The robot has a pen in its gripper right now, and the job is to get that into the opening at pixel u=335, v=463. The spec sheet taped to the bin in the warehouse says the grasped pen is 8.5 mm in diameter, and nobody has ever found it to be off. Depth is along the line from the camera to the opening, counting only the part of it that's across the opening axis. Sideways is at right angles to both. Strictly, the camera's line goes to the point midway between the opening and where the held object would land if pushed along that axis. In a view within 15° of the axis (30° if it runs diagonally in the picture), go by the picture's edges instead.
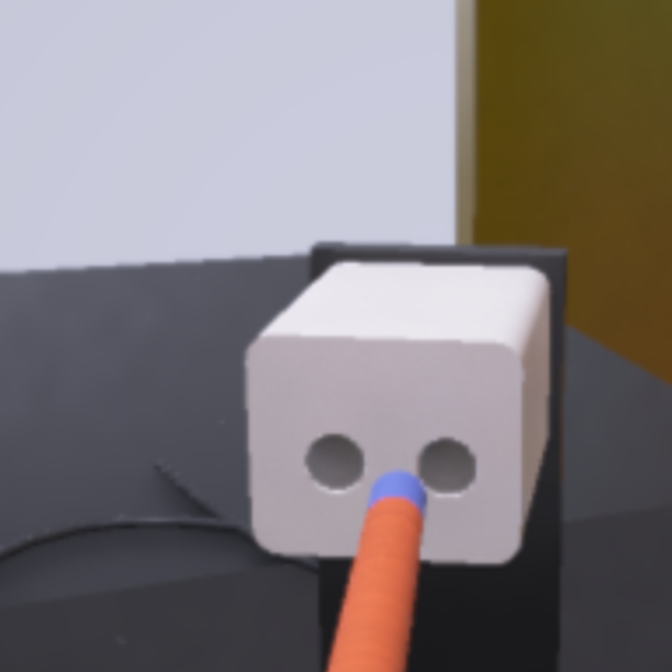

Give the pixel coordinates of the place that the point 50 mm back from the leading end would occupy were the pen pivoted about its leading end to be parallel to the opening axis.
x=330, y=633
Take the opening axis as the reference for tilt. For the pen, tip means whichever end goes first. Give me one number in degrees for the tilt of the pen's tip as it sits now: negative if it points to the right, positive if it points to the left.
+5°
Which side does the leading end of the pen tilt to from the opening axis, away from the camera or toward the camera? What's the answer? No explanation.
away
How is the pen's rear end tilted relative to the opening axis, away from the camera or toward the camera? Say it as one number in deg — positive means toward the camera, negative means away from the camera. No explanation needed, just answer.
+4
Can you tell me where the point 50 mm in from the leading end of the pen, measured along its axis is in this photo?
x=374, y=630
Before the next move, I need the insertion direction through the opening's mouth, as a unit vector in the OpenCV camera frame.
[0.11, -0.29, 0.95]
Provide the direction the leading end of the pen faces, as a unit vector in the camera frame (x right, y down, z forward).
[0.00, -0.28, 0.96]
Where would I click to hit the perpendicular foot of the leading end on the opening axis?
x=320, y=485
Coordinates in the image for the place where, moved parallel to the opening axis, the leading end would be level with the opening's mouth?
x=410, y=472
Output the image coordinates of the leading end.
x=399, y=495
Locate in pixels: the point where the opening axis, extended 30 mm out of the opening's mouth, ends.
x=291, y=530
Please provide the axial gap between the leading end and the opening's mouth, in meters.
0.0109 m
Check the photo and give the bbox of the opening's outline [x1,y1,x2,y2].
[306, 435, 364, 491]
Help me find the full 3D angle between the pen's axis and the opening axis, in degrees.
6 deg
